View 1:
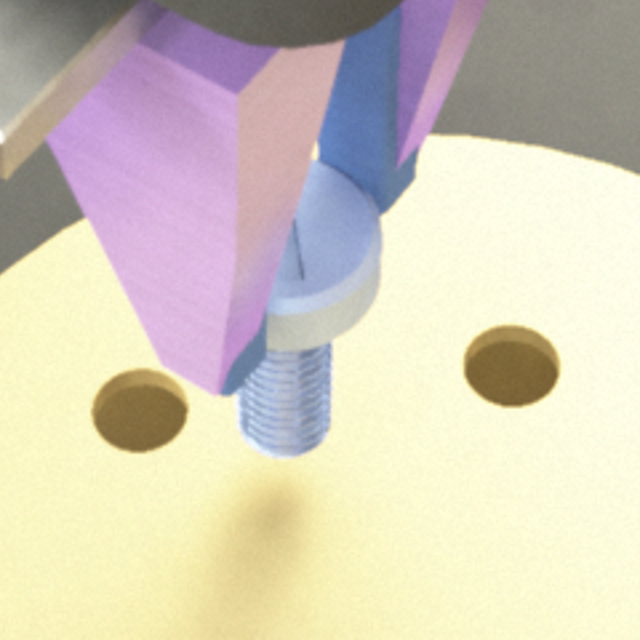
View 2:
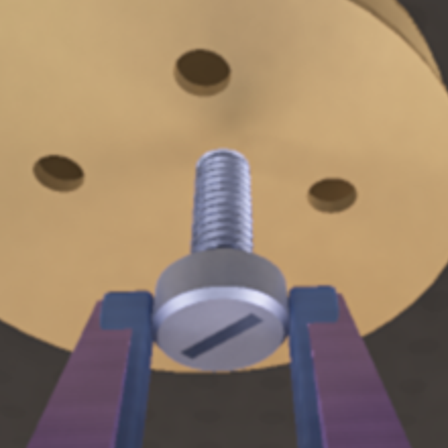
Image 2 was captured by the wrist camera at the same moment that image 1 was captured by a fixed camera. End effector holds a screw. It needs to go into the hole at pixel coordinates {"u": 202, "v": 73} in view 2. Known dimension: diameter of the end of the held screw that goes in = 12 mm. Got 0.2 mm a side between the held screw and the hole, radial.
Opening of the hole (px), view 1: [140, 410]
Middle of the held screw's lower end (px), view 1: [284, 420]
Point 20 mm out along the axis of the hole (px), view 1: [126, 322]
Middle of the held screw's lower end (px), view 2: [222, 167]
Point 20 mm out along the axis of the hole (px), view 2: [190, 136]
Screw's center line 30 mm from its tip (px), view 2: [221, 291]
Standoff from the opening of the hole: 8 mm
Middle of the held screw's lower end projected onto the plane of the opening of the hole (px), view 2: [225, 142]
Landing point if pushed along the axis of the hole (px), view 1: [287, 455]

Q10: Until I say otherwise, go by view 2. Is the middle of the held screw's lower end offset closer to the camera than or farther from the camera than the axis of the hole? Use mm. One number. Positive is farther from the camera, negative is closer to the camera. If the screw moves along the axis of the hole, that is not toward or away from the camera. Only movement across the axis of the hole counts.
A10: 18

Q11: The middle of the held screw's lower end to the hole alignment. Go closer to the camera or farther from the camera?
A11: Closer

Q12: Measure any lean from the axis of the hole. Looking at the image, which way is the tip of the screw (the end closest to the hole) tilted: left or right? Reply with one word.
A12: left

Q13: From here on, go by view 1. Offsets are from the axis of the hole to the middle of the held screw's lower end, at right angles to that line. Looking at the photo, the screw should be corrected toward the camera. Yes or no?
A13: No

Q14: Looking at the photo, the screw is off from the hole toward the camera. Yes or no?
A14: Yes

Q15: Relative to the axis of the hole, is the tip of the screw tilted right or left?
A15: Left

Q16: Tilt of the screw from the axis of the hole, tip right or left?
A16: Left
